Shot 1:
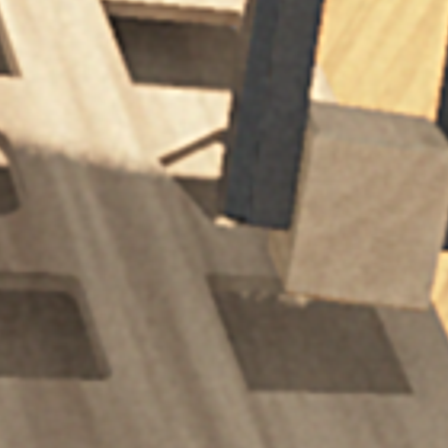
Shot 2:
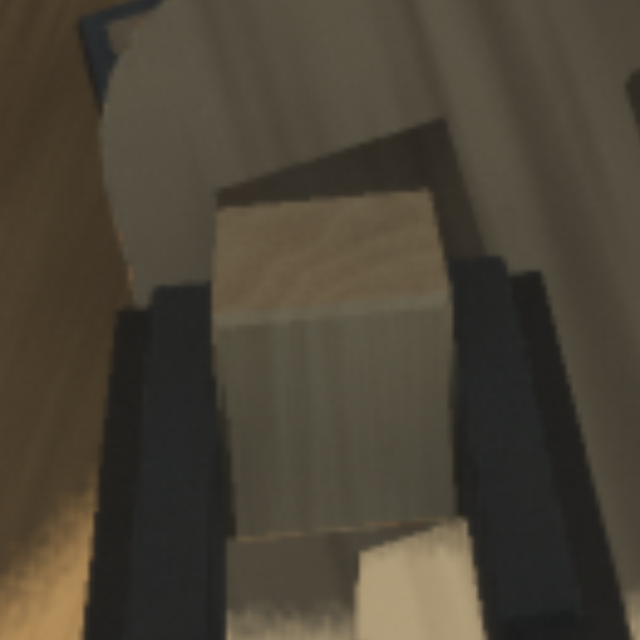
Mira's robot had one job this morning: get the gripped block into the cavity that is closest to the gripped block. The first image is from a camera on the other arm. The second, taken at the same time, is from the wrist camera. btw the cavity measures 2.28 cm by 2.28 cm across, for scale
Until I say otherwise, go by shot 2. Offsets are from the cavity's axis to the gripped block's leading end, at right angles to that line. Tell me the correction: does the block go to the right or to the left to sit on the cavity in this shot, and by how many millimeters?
To the right, 2 millimeters
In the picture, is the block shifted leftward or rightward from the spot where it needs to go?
It's shifted leftward.
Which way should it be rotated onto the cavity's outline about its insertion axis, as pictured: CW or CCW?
CCW
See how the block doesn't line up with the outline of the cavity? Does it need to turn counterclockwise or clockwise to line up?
counterclockwise
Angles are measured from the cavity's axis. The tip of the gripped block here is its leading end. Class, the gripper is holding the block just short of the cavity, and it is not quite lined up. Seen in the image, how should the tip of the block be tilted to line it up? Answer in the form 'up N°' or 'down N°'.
down 20°
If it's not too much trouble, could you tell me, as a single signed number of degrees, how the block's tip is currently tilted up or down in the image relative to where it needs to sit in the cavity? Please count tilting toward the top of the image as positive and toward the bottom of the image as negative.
+20°
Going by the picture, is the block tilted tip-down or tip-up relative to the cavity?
tip-up
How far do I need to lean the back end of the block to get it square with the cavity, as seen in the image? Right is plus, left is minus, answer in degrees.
-5°
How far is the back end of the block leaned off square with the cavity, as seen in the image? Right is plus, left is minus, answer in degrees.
5°
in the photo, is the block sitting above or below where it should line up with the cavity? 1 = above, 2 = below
2
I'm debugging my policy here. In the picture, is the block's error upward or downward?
Downward
